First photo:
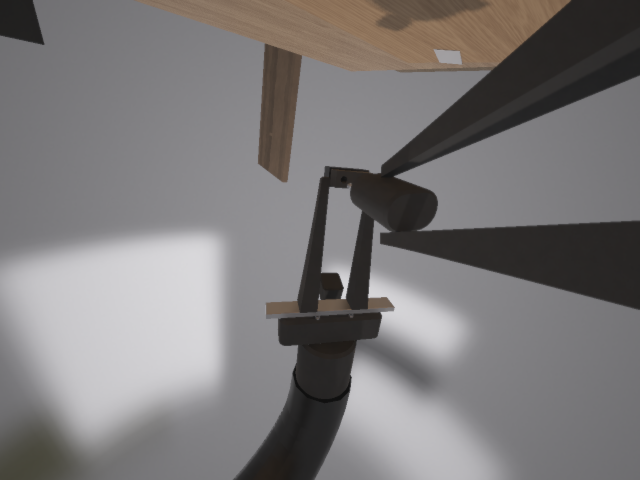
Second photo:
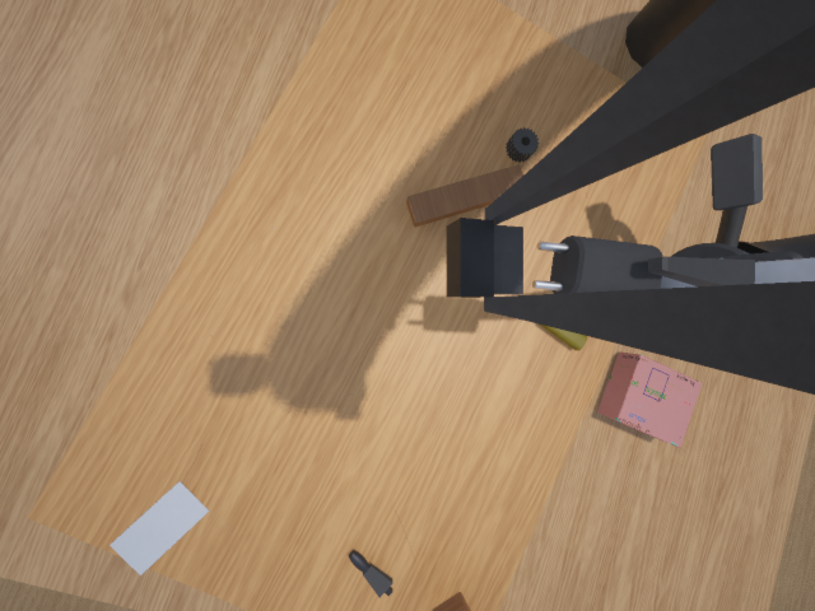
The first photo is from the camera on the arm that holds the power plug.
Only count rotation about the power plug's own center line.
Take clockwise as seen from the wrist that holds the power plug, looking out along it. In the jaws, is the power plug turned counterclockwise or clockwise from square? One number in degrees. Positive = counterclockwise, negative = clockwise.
+8
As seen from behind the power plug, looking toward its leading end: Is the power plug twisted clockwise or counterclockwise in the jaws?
Counterclockwise
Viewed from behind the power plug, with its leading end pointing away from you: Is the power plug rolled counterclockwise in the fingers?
Yes
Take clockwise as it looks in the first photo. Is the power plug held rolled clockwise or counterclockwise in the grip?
Counterclockwise
